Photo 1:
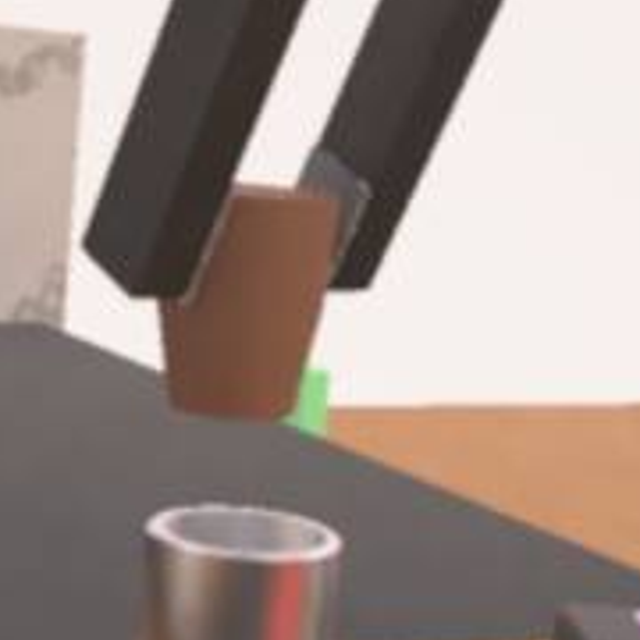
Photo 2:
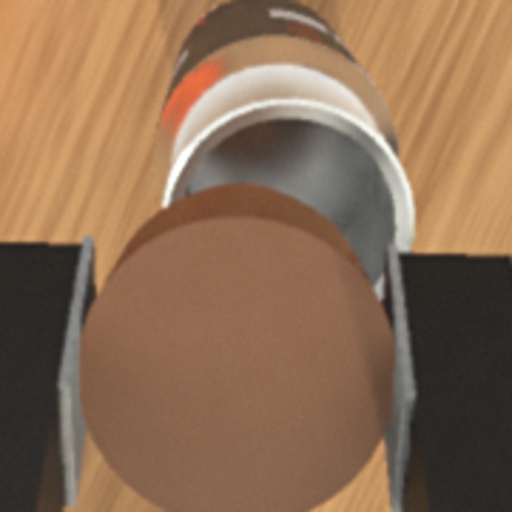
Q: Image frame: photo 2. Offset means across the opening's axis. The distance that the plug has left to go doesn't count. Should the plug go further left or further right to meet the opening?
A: right

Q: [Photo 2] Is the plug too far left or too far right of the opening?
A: left
